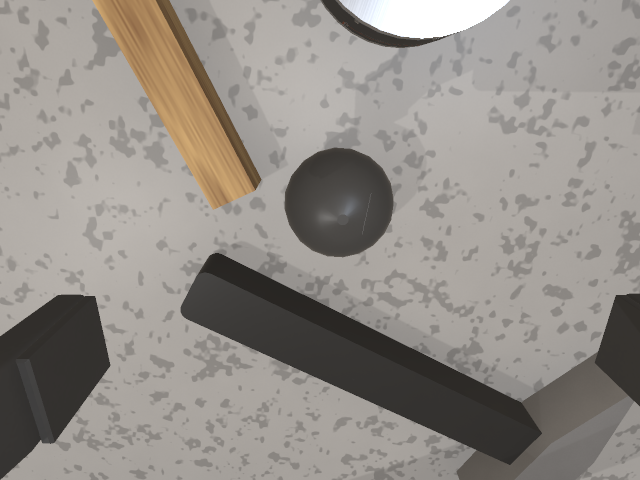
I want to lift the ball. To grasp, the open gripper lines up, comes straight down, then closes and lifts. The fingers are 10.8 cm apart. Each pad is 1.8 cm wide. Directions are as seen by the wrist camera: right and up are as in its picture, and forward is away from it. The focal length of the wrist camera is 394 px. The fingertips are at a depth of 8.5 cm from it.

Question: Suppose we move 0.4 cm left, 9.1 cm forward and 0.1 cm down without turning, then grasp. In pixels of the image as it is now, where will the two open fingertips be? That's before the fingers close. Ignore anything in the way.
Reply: [208, 285] and [450, 284]

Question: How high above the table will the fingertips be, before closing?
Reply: 3.1 cm

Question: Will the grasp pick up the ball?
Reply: No.
